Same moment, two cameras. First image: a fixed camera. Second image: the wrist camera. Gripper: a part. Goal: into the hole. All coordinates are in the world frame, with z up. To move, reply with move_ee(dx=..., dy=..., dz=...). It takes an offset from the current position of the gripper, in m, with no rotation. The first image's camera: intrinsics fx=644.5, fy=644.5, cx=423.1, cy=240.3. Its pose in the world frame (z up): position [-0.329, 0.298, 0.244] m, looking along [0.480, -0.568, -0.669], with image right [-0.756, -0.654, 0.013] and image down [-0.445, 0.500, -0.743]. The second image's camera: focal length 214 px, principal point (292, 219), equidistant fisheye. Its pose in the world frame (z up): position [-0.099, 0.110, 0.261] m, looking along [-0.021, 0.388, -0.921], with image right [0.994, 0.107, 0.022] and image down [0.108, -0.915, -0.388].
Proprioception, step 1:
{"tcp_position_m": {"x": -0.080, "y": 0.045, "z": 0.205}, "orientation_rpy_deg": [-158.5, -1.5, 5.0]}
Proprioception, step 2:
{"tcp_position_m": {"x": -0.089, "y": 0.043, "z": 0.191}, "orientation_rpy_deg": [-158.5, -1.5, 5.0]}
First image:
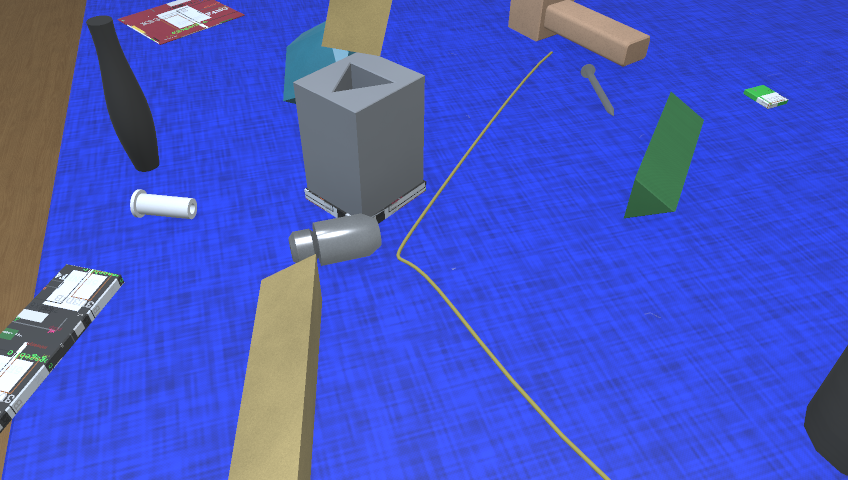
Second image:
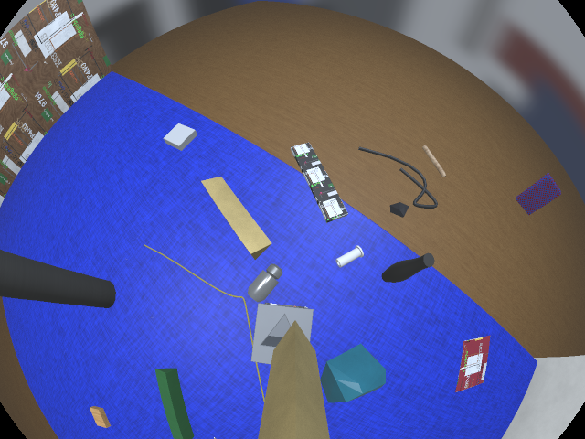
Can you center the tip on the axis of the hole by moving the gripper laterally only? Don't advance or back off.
move_ee(dx=-0.010, dy=0.000, dz=0.000)
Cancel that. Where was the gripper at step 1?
{"x": -0.080, "y": 0.045, "z": 0.205}
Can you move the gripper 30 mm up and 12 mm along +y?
move_ee(dx=0.000, dy=0.012, dz=0.030)
